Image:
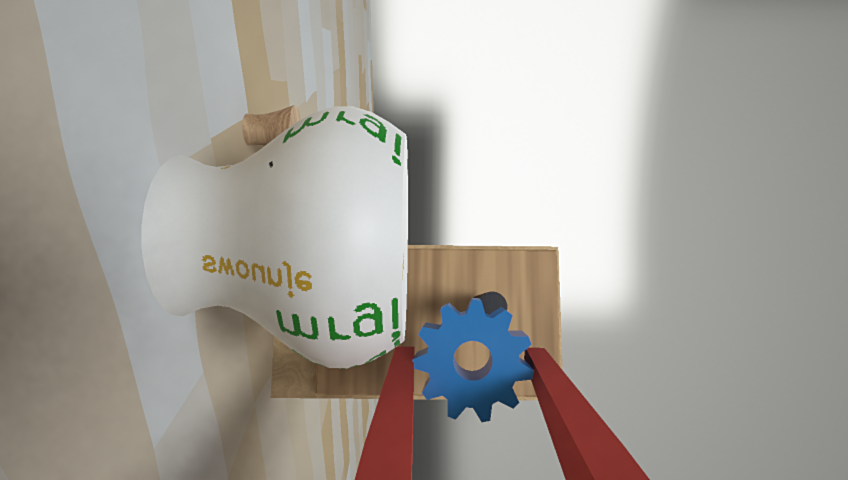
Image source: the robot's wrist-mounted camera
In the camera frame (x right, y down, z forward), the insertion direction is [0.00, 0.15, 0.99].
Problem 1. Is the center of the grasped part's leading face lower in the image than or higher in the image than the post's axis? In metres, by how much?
0.0162 m lower
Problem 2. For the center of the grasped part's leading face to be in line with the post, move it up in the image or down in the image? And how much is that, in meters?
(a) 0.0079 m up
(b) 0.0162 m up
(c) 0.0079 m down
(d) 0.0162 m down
b
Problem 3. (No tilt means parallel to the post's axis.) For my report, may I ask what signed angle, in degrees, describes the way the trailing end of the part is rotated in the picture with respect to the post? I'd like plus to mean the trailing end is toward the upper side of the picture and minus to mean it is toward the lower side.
-4°
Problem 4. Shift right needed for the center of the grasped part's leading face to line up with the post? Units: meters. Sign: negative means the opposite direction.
0.0095
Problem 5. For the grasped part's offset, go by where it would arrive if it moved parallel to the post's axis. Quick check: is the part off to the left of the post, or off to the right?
It's off to the left.
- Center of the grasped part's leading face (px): [471, 352]
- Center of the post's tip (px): [492, 306]
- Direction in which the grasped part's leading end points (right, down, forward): [0.08, 0.07, 0.99]
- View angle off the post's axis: 9°
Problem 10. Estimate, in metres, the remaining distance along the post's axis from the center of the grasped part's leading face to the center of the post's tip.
Hard to tell when looking along the axis: roughly 0.0000 to 0.0170 m. A look from the side would help.
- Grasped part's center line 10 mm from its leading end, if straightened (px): [475, 355]
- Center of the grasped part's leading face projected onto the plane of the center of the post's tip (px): [468, 350]
